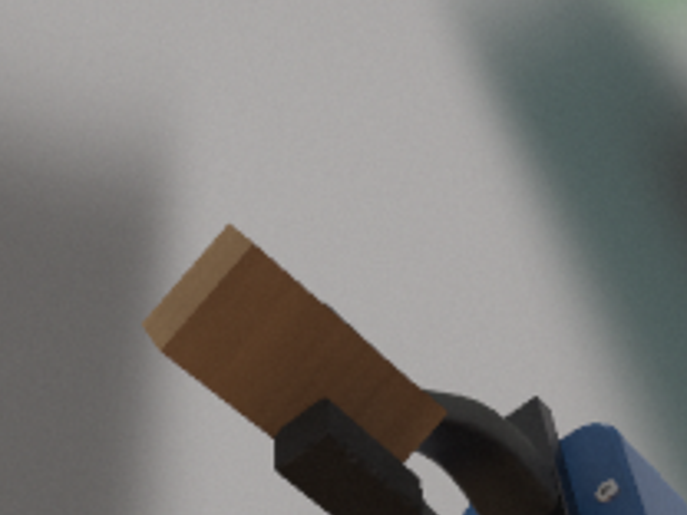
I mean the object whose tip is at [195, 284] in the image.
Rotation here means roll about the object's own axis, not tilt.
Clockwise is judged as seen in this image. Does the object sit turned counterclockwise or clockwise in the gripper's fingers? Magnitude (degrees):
counterclockwise, 24°

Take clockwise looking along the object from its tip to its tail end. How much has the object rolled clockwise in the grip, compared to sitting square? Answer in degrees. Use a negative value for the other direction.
-24

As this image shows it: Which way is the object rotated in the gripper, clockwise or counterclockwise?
counterclockwise

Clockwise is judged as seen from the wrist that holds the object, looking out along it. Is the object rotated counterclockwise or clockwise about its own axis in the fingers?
clockwise
